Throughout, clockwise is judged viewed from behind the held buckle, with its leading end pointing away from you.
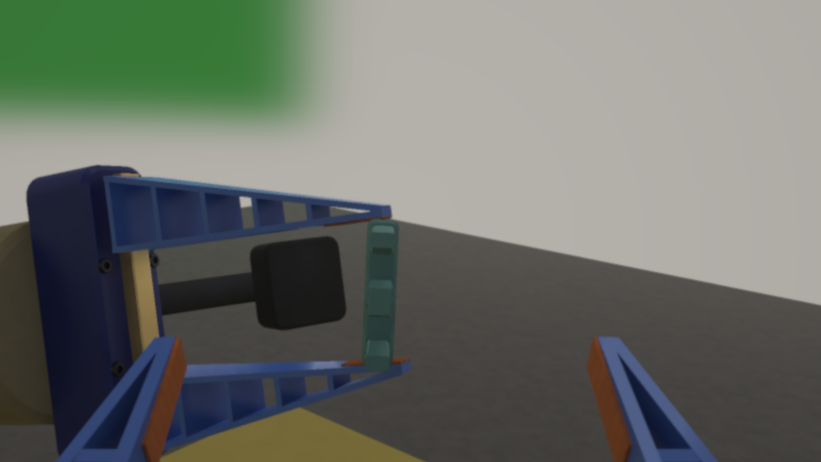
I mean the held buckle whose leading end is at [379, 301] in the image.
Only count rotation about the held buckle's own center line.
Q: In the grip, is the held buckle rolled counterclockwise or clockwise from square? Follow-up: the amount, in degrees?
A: 10 deg counterclockwise
